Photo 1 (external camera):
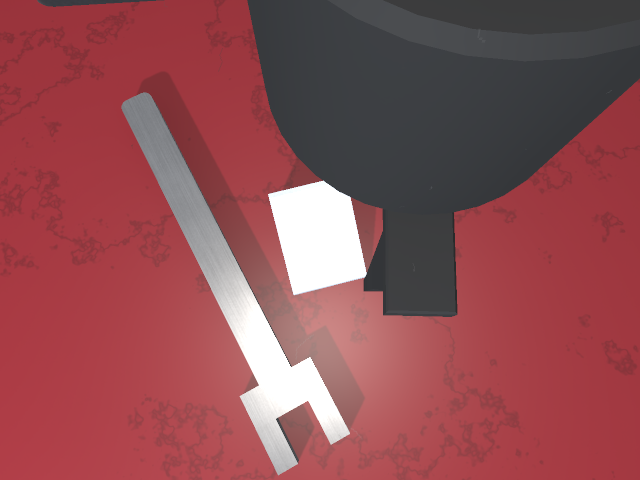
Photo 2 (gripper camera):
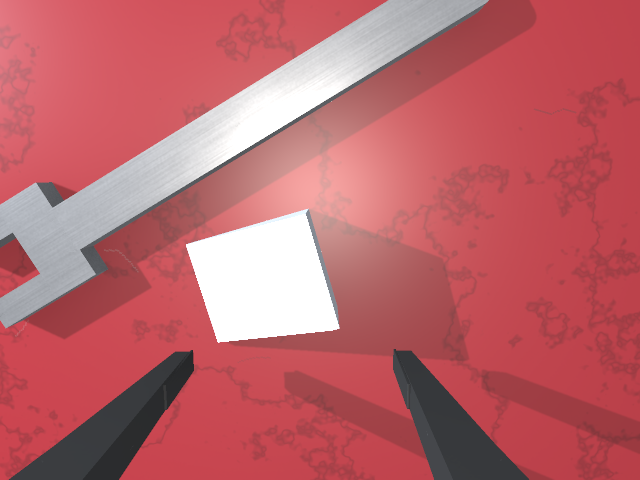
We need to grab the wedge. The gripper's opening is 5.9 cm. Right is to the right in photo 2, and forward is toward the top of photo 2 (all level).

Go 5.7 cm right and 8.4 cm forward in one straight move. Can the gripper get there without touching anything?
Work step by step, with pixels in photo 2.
Path of the gripper's tip: (293, 359) to (499, 65)
Height above the table: 1.7 cm to 1.7 cm
After 3.9 cm, a finger hits the wedge at (264, 243).
Answer: No
